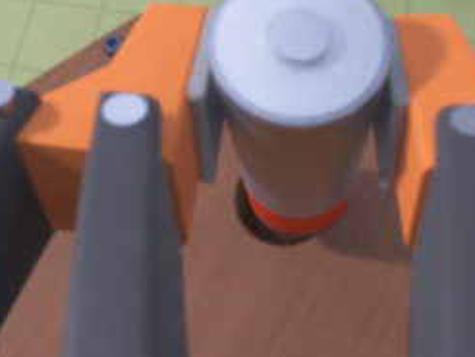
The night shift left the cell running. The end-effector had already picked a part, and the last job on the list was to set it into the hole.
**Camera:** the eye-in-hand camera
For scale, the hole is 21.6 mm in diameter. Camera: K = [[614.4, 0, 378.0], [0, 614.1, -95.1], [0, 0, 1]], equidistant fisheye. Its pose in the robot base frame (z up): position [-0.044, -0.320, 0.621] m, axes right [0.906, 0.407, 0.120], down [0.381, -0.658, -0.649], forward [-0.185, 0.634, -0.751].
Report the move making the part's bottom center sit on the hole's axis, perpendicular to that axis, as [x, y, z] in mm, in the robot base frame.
[-3.0, -1.4, 0.0]

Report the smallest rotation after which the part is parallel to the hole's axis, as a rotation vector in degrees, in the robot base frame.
[0, 0, 0]

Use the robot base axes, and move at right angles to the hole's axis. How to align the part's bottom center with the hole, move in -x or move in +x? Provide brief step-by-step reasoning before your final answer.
Move right ≈ -3.3 mm, along [0.91, 0.41, 0.00]
Move down in the image ≈ 0.0 mm, along [0.41, -0.91, 0.00]
x: -3.3 × 0.91 + 0.0 × 0.41 = -3.0 mm
Final answer: -x

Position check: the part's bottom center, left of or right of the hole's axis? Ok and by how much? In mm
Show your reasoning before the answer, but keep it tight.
Bottom at (298, 191), hole at (283, 200)
Gap along the axis ≈ 9.4 mm
Pushed straight in, it lands at (298, 201)
Its miss has a component of 14.7 px right
Scale that way ≈ 4.43 px/mm
Offset = 14.7 / 4.43 = 3.3 mm
Final answer: 3.3 mm right

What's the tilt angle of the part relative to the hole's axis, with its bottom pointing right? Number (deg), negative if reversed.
0

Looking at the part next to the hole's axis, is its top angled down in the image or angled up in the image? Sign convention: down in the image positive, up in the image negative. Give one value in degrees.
0
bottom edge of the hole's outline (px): (281, 245)
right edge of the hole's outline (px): (331, 203)
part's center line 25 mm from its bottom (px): (298, 158)
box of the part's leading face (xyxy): [249, 146, 348, 238]
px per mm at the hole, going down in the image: 4.2
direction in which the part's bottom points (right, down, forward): [-0.11, 0.65, 0.75]
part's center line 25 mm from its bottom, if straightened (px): (299, 158)
